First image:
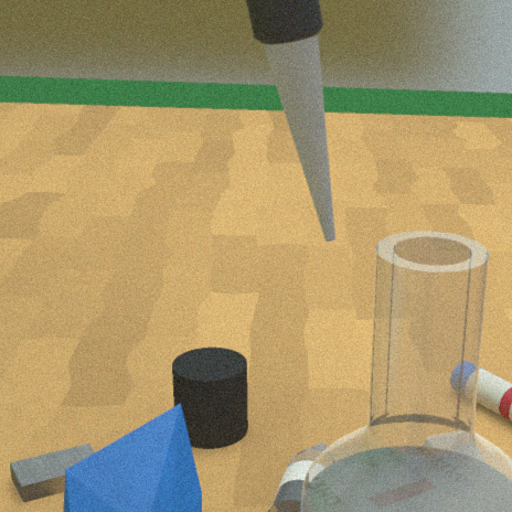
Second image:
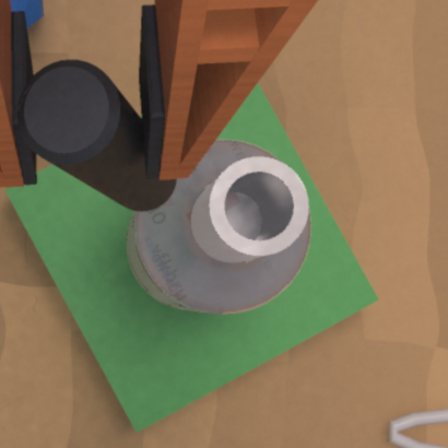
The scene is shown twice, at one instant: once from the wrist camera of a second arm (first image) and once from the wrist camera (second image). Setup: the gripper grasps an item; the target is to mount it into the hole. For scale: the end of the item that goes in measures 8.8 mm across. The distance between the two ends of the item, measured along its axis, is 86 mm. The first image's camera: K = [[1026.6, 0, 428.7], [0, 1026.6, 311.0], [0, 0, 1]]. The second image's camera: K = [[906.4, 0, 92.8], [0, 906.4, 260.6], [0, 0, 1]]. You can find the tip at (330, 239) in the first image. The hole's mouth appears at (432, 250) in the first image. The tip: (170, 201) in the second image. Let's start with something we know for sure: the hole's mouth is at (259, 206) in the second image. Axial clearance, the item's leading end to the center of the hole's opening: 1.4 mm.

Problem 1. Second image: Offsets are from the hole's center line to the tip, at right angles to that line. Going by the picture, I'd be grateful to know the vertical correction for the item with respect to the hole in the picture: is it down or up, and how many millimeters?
Down, 0.8 mm

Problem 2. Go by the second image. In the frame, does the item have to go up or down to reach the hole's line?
It has to go down in the frame.

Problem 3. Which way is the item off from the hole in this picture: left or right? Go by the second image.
left

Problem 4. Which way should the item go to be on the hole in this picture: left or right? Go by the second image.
right

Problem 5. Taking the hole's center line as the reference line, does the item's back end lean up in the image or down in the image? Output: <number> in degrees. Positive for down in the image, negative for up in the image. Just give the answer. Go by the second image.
0
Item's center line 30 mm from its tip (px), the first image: (295, 64)
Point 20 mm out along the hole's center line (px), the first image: (440, 137)
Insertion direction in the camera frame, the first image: [-0.06, 0.91, 0.41]
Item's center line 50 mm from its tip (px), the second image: (126, 162)
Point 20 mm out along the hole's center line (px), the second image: (279, 194)
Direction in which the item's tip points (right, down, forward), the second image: [0.21, 0.05, 0.98]
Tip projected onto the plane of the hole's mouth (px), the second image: (169, 202)
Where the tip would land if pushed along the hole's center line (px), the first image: (330, 247)

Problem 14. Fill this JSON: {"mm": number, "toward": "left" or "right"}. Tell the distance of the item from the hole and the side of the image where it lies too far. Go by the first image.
{"mm": 17.6, "toward": "left"}

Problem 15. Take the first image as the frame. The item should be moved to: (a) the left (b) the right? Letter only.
b
